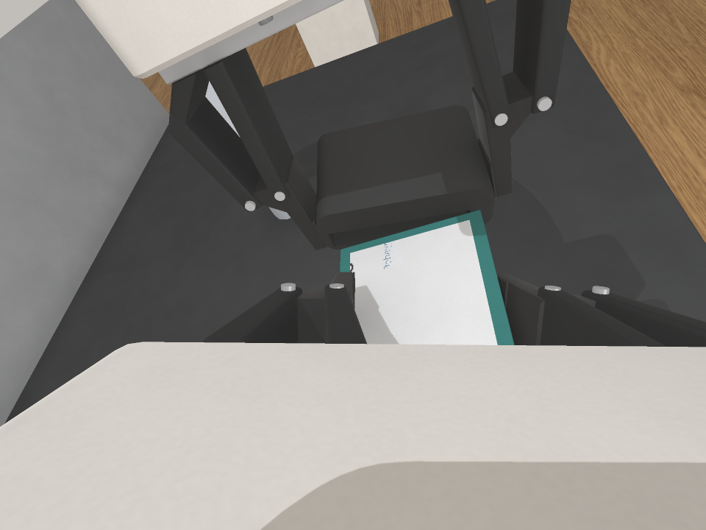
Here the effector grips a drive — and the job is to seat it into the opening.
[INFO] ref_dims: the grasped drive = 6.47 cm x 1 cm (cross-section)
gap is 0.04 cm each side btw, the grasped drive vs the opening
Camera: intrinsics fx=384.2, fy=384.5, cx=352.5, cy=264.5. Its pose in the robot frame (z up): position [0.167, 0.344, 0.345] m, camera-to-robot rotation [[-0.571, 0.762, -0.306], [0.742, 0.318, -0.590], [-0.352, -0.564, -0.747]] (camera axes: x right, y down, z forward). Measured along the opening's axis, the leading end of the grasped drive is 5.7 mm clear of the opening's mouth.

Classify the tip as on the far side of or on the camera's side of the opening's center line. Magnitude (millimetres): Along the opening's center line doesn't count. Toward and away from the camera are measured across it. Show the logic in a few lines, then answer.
Tip at (409, 235), opening at (398, 229)
Gap along the axis ≈ 5.7 mm
Pushed straight in, it lands at (407, 225)
Its miss has a component of 2.6 px towards the camera
Scale that way ≈ 1.29 px/mm
Offset = 2.6 / 1.29 = 2.0 mm
Answer: 2.0 mm to the camera's side

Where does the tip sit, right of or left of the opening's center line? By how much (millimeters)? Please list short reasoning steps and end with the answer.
Tip at (409, 235), opening at (398, 229)
Gap along the axis ≈ 5.7 mm
Pushed straight in, it lands at (407, 225)
Its miss has a component of 9.6 px right
Scale that way ≈ 2.16 px/mm
Offset = 9.6 / 2.16 = 4.4 mm
Answer: 4.4 mm right

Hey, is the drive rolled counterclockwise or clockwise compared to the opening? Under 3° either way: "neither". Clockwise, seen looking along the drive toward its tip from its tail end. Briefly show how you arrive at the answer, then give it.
Across its tip, its midline runs from (347, 252) to (478, 215)
Matched to the opening, that would run from (343, 244) to (479, 225)
So it's rolled about 12° counterclockwise
Answer: counterclockwise

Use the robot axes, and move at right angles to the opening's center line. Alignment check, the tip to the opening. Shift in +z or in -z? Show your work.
Move right ≈ -4.4 mm, along [-0.62, 0.77, -0.16]
Move away from the camera ≈ 2.0 mm, along [0.03, -0.19, -0.98]
z: -4.4 × -0.16 + 2.0 × -0.98 = -1.3 mm
Answer: -z

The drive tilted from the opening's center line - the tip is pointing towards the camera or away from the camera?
away

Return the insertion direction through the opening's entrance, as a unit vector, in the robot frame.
[-0.79, -0.61, 0.10]

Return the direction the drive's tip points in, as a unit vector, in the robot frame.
[-0.80, -0.60, 0.03]

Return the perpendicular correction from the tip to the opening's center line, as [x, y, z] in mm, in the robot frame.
[2.8, -3.8, -1.3]

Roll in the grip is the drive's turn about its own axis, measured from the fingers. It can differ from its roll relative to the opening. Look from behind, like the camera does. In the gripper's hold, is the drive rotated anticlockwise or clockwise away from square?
It's rotated anticlockwise by 26 degrees.

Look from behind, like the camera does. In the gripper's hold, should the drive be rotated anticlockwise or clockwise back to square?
It should be rotated clockwise by 26 degrees.

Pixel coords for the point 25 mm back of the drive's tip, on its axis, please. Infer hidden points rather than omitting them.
(413, 281)

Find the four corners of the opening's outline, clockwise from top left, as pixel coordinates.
(328, 234), (470, 209), (469, 224), (334, 246)

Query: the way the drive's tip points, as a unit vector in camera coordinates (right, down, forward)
[0.01, -0.82, 0.57]

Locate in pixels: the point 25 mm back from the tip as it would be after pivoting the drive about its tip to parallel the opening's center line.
(416, 283)
